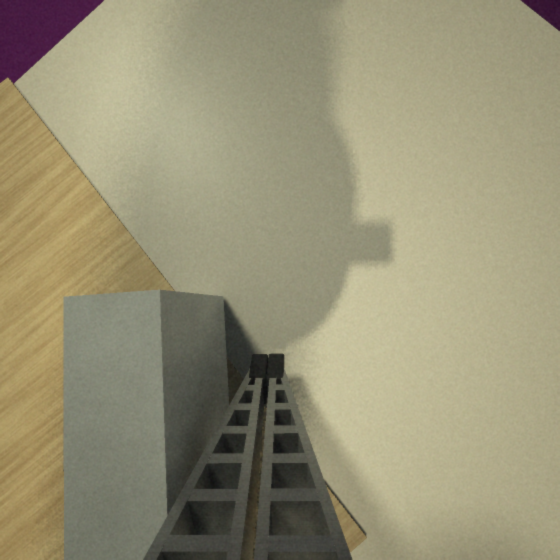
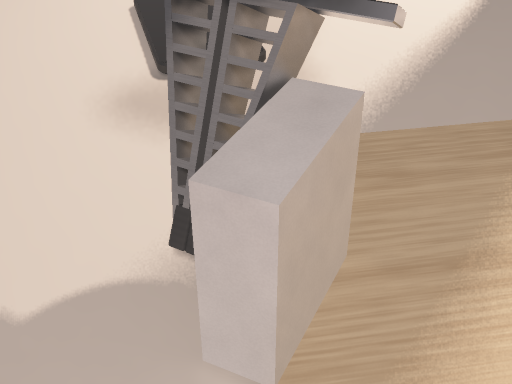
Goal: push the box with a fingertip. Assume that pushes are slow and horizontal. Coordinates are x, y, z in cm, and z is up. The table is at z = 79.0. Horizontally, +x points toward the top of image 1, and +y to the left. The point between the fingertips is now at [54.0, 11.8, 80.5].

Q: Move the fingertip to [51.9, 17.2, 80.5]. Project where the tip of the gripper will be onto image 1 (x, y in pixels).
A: [161, 407]

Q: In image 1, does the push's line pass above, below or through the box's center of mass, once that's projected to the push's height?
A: Below it

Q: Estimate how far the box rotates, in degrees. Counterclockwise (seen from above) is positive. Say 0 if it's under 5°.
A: -48
